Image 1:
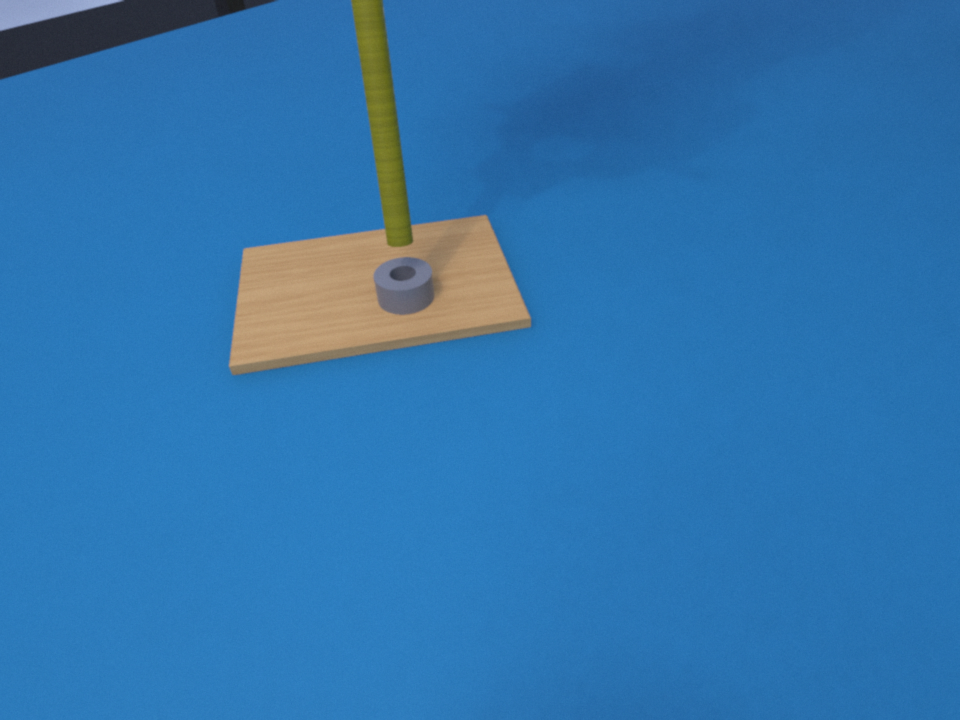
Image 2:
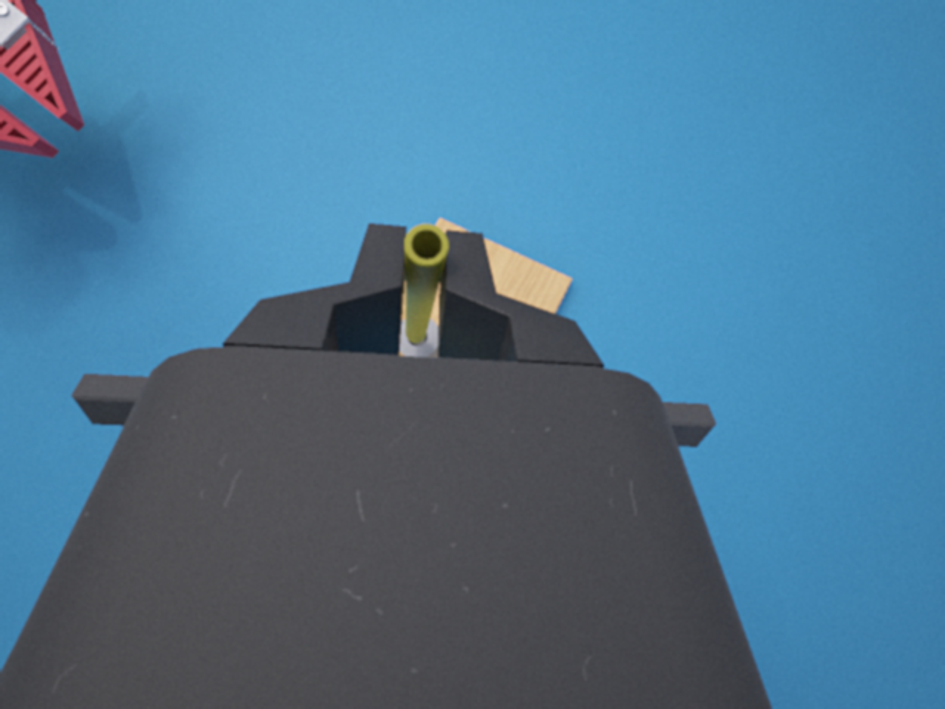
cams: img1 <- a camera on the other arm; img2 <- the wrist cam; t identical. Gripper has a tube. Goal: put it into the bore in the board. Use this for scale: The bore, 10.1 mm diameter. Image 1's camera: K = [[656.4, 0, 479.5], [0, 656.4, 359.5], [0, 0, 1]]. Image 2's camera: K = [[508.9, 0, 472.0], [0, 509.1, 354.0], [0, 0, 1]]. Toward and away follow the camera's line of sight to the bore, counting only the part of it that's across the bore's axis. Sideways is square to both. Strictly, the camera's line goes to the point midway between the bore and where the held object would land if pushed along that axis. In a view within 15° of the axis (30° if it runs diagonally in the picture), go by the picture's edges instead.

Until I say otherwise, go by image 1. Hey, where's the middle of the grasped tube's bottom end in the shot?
[400, 242]
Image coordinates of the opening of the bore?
[402, 273]
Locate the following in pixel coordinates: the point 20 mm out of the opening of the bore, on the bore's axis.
[396, 226]
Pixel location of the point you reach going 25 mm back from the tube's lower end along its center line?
[390, 174]
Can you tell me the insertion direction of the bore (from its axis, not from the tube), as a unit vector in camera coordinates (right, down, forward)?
[0.04, 0.74, 0.67]
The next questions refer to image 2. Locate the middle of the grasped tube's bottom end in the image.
[415, 333]
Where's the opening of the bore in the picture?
[417, 336]
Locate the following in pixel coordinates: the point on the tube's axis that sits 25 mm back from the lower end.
[417, 324]
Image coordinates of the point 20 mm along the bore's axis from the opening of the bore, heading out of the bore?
[410, 325]
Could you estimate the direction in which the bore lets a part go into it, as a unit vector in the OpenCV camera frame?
[0.04, 0.21, 0.98]
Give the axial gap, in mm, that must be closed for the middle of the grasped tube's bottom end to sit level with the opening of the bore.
12 mm
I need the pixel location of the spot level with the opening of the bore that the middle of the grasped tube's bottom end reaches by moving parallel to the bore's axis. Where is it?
[419, 339]
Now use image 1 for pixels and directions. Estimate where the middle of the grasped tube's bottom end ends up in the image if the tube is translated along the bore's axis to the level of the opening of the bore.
[404, 270]
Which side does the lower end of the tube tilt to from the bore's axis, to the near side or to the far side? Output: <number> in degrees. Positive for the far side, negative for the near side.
-11
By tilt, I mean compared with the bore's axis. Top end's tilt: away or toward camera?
away
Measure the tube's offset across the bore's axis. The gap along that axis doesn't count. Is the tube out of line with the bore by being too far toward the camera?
No
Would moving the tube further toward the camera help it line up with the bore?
Yes
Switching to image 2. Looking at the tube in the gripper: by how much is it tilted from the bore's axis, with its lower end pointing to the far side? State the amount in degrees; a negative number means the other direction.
10
